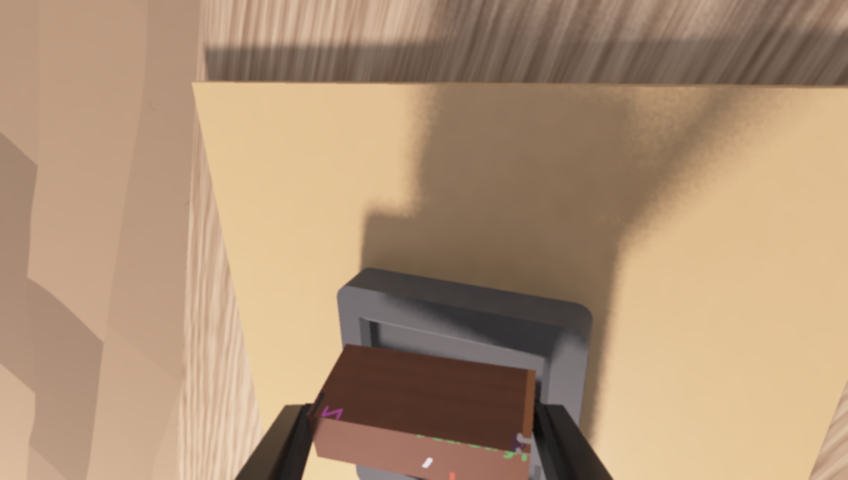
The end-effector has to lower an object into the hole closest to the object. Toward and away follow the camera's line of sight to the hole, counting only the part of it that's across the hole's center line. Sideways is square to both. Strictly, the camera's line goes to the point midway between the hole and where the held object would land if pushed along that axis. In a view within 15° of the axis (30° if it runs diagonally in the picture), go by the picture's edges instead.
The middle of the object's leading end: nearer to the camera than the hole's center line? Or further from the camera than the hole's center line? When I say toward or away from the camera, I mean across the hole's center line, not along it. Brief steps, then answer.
Leading end at [437, 377], hole at [447, 368]
Gap along the axis ≈ 9.9 mm
Pushed straight in, it lands at [451, 354]
Its miss has a component of 13.7 px nearer to the camera
Scale that way ≈ 2.89 px/mm
Offset = 13.7 / 2.89 = 4.7 mm
Final answer: Nearer
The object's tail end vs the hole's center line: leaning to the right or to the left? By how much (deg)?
Right, 11 degrees
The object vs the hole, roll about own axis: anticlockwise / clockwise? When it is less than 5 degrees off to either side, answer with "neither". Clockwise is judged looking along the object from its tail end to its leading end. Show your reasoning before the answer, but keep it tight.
Across its leading end, its midline runs from [349, 363] to [533, 391]
Matched to the hole, that would run from [349, 365] to [534, 390]
So it's rolled about 1° clockwise
Final answer: neither
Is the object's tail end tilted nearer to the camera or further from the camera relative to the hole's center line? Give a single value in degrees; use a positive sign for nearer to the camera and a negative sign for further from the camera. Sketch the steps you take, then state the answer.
If it were straight, the object would be seen about 44° from end-on
It's seen about 48° from end-on
Its tail end leans 48 - 44 = 4° further from the camera, so its leading end points nearer to the camera
Final answer: -4
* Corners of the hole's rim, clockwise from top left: [365, 323], [542, 363], [538, 416], [369, 372]
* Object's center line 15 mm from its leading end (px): [422, 428]
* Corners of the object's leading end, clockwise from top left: [346, 343], [536, 370], [532, 412], [353, 383]
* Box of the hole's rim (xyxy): [365, 323, 542, 416]
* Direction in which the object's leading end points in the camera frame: [0.24, -0.50, 0.83]
